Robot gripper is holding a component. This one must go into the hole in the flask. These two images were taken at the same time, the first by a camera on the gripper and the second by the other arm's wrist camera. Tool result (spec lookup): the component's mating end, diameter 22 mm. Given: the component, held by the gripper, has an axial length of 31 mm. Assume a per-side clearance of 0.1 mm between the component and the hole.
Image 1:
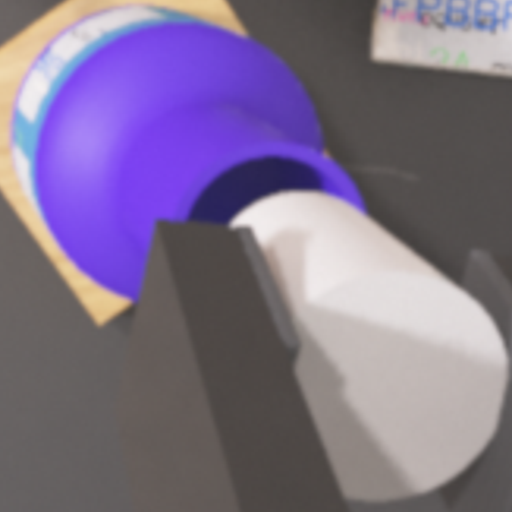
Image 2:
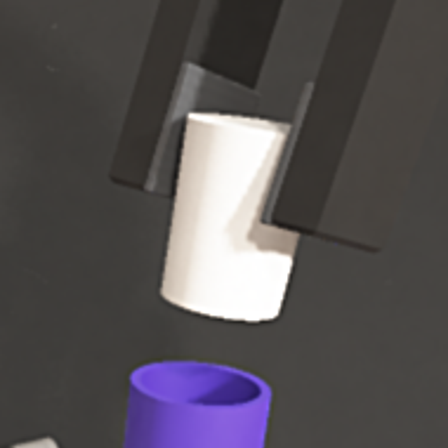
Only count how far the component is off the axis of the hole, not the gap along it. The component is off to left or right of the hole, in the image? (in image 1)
Left
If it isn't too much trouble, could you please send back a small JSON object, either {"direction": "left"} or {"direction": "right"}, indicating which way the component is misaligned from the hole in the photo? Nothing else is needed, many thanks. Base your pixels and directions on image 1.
{"direction": "left"}
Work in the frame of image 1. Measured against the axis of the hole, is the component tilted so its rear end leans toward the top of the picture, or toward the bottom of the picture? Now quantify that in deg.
down, 3 deg
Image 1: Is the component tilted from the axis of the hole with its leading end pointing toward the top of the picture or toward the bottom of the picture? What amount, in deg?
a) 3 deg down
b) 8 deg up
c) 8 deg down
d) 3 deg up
d
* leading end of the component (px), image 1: (297, 278)
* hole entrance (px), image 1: (268, 241)
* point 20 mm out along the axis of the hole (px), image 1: (321, 285)
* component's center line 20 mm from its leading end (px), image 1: (348, 343)
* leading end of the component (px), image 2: (218, 301)
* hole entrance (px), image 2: (200, 384)
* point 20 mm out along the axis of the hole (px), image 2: (213, 280)
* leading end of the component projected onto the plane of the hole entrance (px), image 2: (207, 385)
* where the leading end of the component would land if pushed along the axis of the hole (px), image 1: (256, 243)
